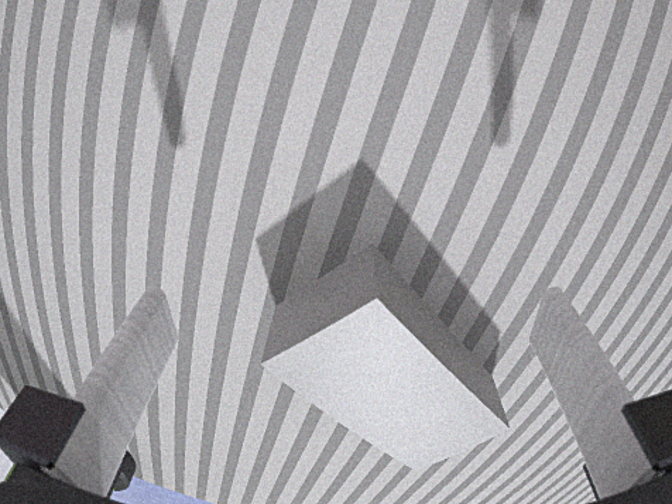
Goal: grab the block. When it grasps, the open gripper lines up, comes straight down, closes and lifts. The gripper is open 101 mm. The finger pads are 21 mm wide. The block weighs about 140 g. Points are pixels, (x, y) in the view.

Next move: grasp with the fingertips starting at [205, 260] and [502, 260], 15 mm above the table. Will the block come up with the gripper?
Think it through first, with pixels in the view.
Way in: clear.
The fingers overlap it by 17 mm from their tips.
They only catch its edge, so the first finger pushes it aside.
Answer: No
